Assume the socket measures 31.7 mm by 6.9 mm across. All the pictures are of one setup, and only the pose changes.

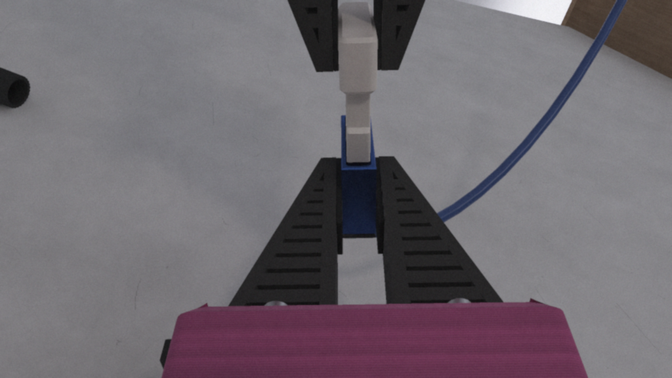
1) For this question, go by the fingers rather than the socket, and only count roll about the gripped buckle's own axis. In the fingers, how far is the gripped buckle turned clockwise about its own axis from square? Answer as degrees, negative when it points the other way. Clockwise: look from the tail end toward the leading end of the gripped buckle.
0.0
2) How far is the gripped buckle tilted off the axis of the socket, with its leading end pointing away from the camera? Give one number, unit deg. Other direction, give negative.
0.0
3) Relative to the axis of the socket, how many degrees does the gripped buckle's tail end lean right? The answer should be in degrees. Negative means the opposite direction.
0.0
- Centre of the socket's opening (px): (357, 138)
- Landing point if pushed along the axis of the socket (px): (357, 138)
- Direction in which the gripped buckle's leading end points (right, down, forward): [0.03, 0.85, 0.53]

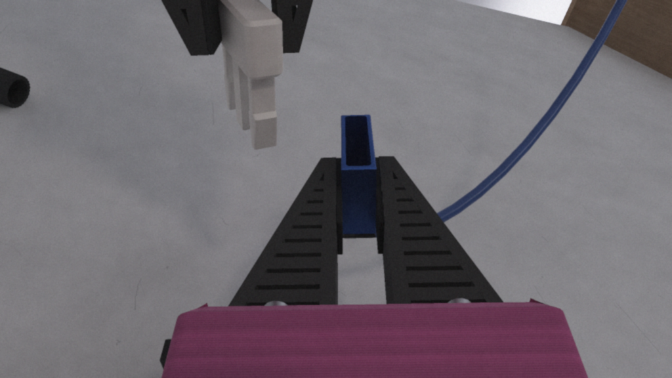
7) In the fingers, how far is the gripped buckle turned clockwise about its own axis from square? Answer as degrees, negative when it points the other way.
-24.3
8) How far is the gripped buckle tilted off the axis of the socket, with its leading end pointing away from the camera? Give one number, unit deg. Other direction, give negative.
2.4
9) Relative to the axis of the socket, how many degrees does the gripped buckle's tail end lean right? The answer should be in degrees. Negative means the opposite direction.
3.3
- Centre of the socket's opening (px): (357, 138)
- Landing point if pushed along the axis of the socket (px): (253, 145)
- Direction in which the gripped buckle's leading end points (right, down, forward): [-0.03, 0.83, 0.56]
